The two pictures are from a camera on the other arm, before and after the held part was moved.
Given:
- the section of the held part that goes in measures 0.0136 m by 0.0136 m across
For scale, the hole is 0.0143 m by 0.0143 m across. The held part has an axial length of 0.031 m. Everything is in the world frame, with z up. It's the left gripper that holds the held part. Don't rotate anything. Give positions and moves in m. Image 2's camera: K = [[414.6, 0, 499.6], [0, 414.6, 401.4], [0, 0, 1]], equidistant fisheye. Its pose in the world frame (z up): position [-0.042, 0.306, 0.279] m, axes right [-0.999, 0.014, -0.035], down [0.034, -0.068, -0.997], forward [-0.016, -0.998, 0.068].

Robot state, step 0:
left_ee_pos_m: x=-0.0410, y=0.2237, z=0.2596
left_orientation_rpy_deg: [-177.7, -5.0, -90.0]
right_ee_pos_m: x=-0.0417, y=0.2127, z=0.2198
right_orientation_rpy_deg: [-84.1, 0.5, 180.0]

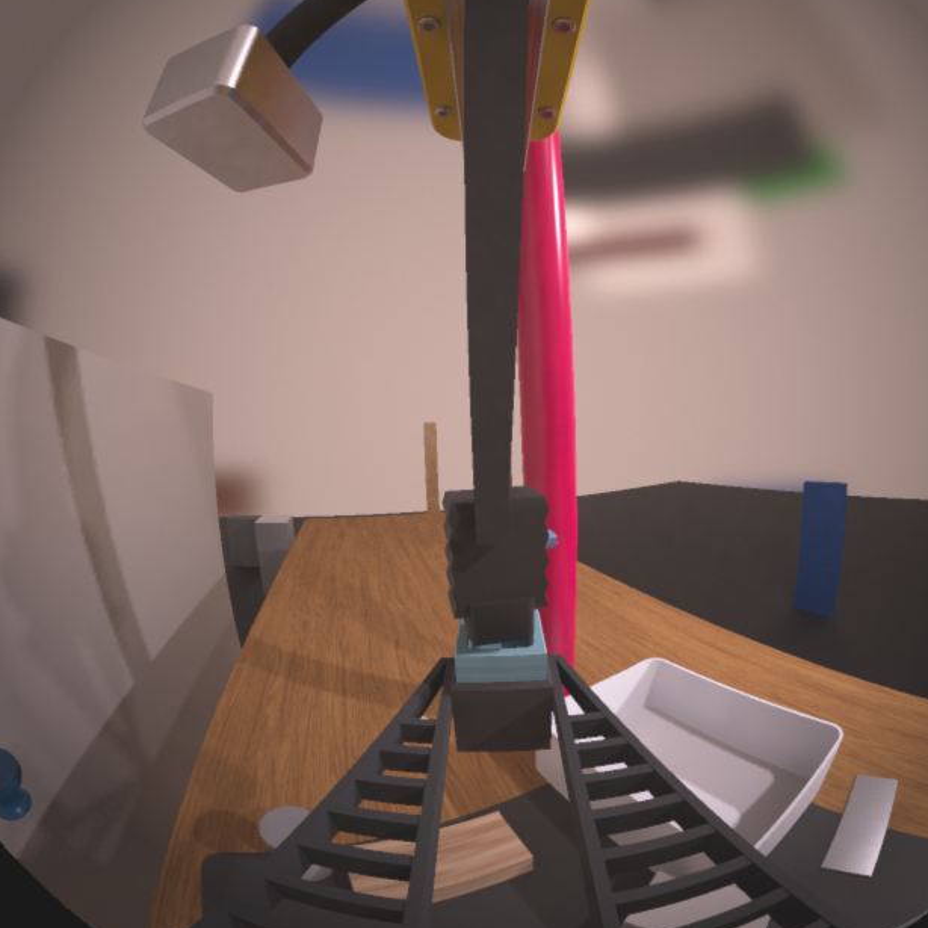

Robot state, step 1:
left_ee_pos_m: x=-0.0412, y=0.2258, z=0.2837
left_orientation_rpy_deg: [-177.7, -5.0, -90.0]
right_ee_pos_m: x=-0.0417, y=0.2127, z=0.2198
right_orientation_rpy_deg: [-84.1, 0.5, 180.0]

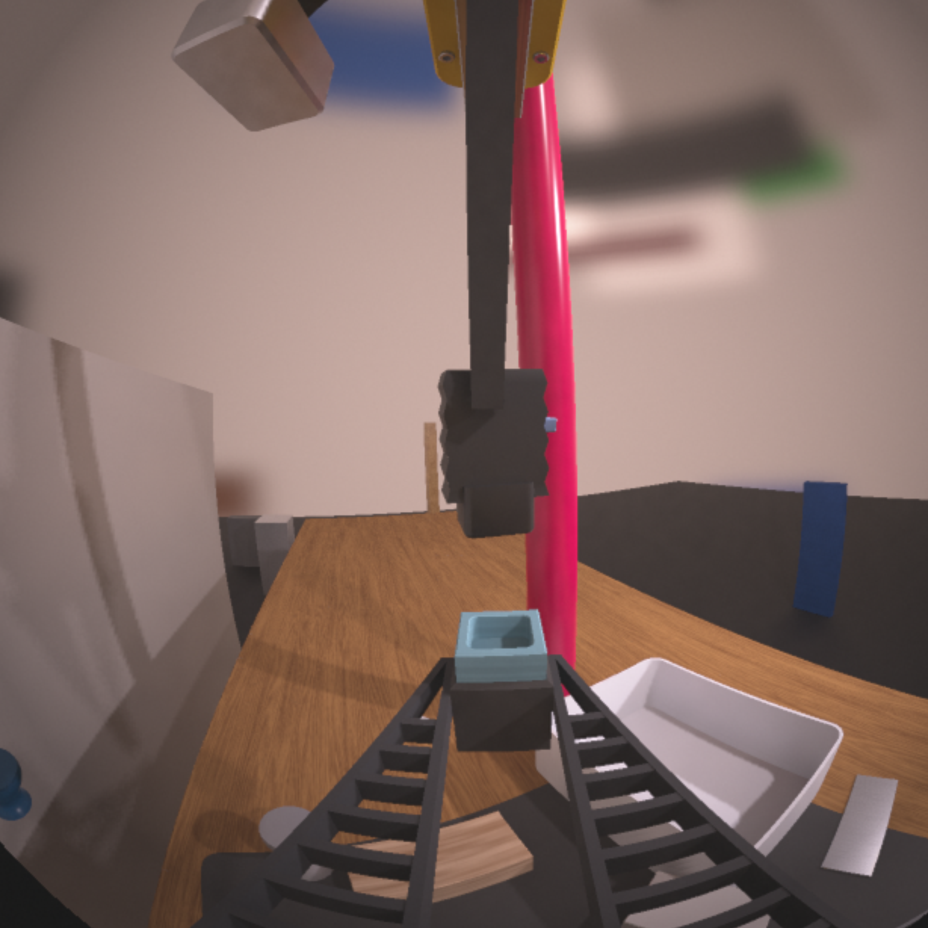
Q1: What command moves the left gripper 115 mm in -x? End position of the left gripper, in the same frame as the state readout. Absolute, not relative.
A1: x=-0.1562, y=0.2258, z=0.2837
